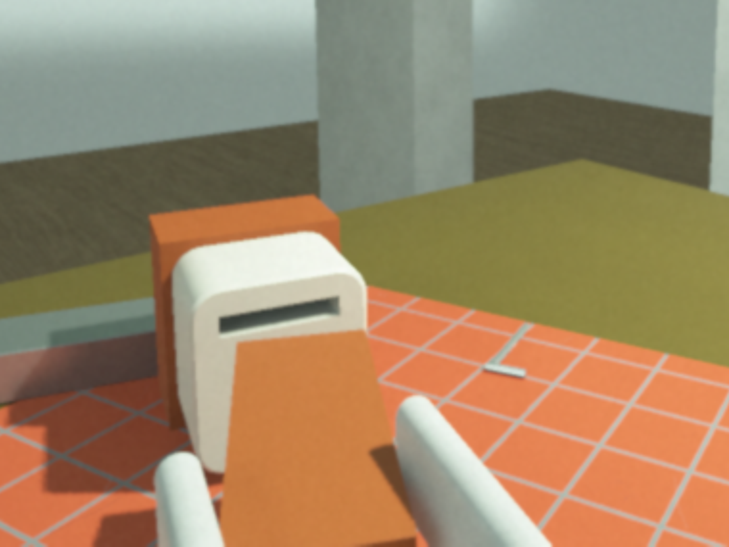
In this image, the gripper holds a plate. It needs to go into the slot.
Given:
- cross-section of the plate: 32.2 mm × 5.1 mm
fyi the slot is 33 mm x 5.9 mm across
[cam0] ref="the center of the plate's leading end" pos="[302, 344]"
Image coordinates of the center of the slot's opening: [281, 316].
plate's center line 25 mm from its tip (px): [306, 391]
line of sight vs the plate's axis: 24°
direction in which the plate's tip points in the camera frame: [-0.24, -0.14, 0.96]
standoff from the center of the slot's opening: 16.8 mm
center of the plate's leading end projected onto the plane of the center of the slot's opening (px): [286, 319]

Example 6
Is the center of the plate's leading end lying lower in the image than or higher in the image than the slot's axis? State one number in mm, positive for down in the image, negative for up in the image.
1.2

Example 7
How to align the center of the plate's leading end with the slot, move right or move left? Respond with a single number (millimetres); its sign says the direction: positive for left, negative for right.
1.4

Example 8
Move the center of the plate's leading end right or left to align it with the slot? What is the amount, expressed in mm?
1.4 mm left

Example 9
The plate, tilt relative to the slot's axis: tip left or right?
right
